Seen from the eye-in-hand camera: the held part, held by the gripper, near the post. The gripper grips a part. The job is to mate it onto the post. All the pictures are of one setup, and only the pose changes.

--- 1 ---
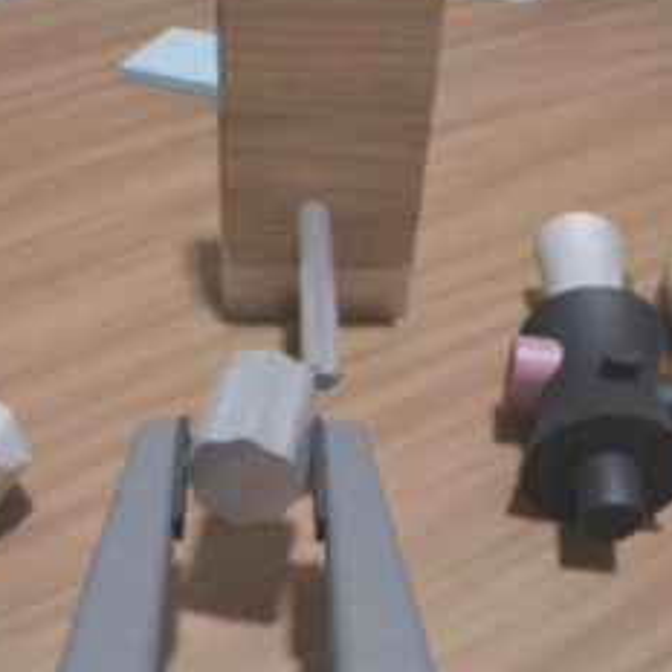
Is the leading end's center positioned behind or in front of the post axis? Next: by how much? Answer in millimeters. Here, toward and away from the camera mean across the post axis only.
In front, 3 mm
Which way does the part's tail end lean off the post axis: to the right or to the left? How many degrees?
Left, 10 deg
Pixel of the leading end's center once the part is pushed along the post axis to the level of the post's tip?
(268, 368)
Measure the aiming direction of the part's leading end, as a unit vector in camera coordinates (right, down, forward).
[0.17, -0.64, 0.74]

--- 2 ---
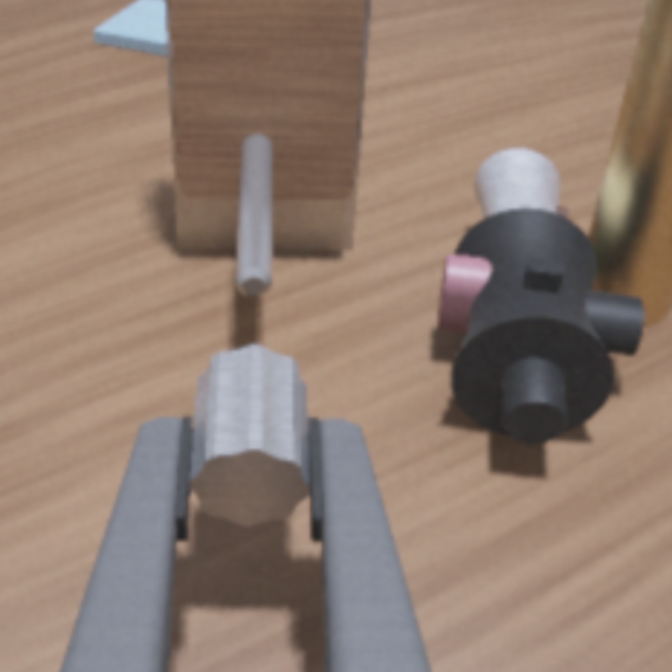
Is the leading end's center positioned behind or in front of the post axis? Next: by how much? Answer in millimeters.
0 mm
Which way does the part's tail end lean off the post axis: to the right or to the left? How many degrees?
0 deg
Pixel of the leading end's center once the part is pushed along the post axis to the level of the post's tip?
(253, 286)
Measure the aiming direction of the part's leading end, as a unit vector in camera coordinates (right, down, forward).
[0.00, -0.74, 0.68]
